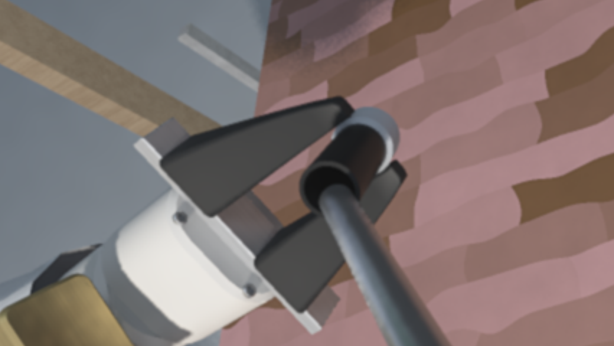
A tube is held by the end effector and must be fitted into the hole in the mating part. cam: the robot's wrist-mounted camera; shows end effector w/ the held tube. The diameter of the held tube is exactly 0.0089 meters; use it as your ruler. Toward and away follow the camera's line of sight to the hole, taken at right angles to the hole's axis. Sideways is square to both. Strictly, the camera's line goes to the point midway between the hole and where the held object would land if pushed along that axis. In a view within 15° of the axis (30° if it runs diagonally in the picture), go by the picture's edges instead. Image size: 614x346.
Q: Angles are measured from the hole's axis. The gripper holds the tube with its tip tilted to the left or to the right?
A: The tip is tilted to the left.
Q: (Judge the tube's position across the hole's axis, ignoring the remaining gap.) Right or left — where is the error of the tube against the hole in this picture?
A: Right
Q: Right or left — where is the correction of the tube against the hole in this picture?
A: Left
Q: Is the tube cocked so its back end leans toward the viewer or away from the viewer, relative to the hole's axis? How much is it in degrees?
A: Toward, 21°
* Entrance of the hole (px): (329, 190)
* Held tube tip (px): (336, 200)
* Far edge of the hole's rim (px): (315, 209)
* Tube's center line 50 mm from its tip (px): (384, 284)
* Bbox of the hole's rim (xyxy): [303, 165, 355, 214]
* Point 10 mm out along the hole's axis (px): (317, 206)
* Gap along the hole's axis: 2.2 mm
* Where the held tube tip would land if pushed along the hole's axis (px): (339, 197)
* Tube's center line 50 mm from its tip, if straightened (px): (259, 312)
